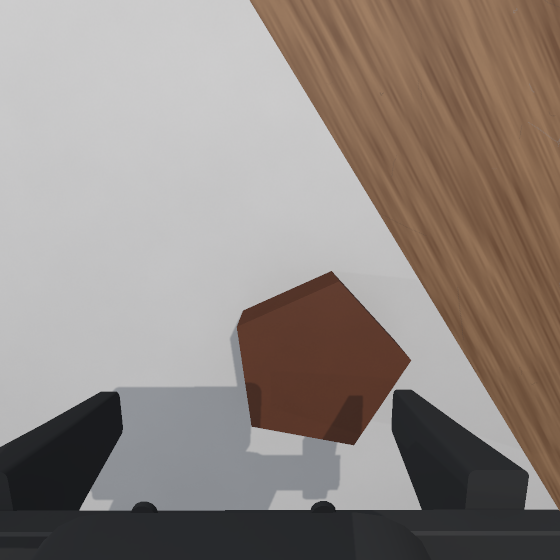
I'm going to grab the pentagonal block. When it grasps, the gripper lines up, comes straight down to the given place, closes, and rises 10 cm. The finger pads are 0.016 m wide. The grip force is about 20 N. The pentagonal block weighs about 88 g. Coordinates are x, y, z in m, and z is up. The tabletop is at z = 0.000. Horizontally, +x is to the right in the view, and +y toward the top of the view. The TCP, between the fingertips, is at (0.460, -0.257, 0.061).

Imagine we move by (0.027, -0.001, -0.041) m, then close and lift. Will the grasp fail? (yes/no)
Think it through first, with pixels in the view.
Open fingertips: (219, 364) and (426, 362)
Their height above the table: 0.020 m
Way in: clear.
The fingers overlap it by 0.005 m from their tips.
Width at the pads: 0.073 m
Once gripped, the pads press on it head-on.
Weight: about 88 g
Center of mass: (315, 358), 0.004 m horizontally from the middle of where it's gripped
The pads can hold that.
Answer: no

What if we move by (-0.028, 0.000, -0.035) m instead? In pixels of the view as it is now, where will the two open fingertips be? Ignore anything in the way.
(91, 367) and (303, 366)

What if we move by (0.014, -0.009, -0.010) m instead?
(171, 418) and (419, 417)

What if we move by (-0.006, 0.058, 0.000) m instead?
(85, 242) and (382, 239)

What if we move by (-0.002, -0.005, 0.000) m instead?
(118, 425) and (386, 424)
